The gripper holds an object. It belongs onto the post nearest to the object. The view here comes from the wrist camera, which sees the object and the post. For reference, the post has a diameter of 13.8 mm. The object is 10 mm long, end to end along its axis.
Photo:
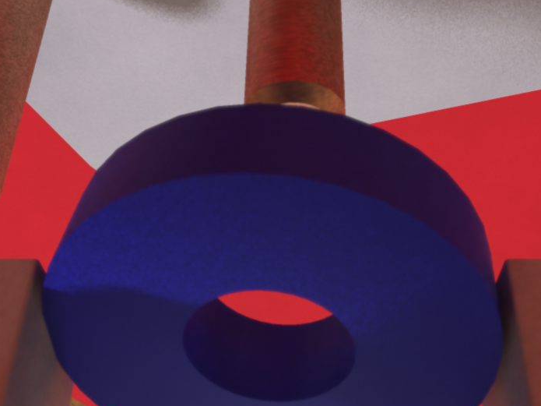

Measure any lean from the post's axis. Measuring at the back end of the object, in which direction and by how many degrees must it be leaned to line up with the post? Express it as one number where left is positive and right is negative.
-5°
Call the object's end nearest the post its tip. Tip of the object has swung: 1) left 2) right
2
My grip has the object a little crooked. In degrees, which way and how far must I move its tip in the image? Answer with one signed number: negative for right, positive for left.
5°
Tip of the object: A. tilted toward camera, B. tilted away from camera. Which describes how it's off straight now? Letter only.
B
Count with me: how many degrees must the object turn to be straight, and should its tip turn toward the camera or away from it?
17 degrees, toward the camera.
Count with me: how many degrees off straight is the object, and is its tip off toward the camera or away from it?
17 degrees, away from the camera.
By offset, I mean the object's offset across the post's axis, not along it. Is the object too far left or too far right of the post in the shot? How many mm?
Left, 1.5 mm
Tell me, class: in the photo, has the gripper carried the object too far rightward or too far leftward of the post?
It has carried it too far leftward.
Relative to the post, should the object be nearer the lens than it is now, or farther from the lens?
Farther
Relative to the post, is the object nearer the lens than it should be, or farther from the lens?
Nearer
